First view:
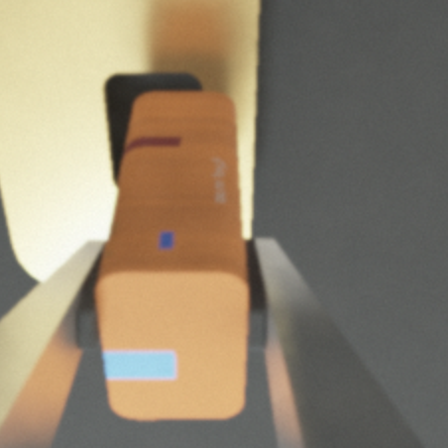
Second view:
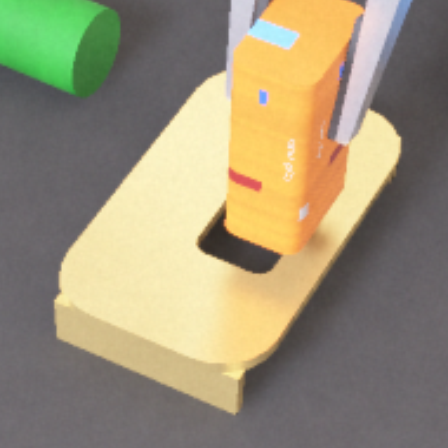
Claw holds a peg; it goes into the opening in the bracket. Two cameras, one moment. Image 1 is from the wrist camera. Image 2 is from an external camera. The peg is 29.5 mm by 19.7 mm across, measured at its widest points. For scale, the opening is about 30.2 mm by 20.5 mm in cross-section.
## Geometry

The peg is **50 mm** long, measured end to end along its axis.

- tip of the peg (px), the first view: [186, 158]
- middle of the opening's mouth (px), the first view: [155, 136]
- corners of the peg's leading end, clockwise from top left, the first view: [132, 92], [236, 92], [234, 216], [141, 216]
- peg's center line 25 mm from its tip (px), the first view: [181, 237]
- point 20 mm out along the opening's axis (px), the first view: [147, 191]
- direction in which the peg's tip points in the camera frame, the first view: [-0.01, -0.56, 0.83]
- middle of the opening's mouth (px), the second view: [256, 222]
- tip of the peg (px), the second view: [285, 203]
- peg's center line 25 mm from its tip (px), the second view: [292, 123]
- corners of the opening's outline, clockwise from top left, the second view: [247, 169], [321, 198], [266, 278], [189, 247]
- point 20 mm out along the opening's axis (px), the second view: [260, 161]
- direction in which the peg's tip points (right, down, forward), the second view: [-0.02, 0.56, 0.83]
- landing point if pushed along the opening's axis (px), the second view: [283, 231]
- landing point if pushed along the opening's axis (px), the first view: [187, 134]
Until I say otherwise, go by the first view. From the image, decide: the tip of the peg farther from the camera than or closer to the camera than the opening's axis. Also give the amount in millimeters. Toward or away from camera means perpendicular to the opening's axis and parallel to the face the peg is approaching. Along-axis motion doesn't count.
1.3 mm closer
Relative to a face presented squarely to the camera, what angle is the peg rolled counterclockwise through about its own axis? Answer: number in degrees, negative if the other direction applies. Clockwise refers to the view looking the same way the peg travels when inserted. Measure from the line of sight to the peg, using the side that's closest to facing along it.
+4
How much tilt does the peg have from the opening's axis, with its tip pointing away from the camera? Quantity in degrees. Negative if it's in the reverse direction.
0
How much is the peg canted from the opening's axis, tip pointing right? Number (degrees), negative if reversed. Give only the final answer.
0
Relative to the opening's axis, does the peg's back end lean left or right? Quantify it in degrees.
0°
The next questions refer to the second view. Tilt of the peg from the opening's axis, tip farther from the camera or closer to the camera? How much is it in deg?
0°
